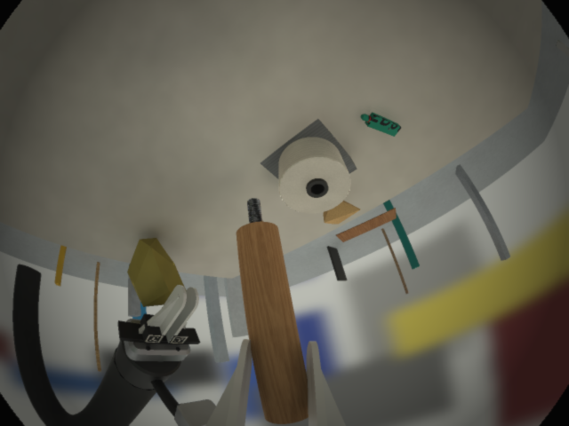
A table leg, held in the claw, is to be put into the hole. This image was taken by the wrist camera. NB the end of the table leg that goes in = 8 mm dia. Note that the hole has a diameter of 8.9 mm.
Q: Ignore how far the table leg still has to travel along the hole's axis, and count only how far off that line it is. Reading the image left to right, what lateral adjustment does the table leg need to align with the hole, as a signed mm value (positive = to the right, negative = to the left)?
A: +40.2 mm
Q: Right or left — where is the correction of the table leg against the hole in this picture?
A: Right
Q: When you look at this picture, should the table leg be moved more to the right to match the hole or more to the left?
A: right
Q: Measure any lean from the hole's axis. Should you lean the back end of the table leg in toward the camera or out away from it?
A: toward
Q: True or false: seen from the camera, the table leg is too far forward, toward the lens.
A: True
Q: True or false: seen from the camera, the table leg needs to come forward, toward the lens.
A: False
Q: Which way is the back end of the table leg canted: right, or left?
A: It's canted right.
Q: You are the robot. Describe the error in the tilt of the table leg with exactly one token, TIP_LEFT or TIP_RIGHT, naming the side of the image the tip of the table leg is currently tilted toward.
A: TIP_LEFT
